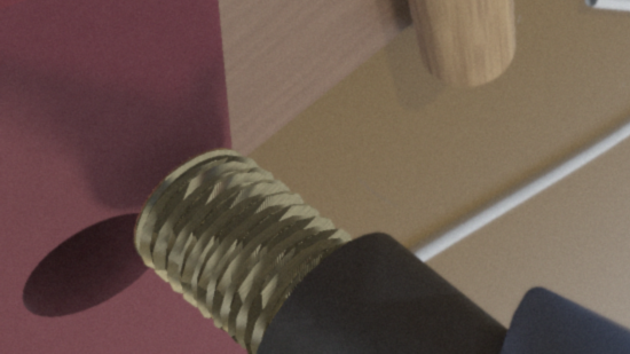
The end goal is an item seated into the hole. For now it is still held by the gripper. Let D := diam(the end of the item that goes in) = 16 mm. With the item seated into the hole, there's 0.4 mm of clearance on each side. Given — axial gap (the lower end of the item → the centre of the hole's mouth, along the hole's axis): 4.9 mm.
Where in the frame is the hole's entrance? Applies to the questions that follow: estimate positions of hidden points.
(98, 265)
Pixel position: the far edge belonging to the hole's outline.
(120, 292)
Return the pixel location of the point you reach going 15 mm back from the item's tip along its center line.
(280, 275)
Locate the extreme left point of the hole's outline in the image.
(28, 310)
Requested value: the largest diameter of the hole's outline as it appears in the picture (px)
162
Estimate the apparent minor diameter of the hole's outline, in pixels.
74
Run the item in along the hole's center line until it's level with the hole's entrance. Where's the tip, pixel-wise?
(171, 175)
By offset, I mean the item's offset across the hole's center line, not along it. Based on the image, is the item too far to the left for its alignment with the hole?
No
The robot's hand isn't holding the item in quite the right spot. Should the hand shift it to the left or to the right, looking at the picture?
It should shift it to the left.
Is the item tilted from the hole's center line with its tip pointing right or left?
left
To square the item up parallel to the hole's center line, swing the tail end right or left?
left
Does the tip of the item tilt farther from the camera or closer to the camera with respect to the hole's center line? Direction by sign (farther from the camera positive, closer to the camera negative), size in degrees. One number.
5.8
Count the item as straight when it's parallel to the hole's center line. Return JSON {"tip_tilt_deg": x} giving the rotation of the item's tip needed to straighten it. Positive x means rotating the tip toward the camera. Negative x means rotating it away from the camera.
{"tip_tilt_deg": 5.8}
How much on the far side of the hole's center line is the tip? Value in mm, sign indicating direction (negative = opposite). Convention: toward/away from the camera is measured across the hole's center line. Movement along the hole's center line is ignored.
-8.1
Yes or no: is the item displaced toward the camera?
Yes
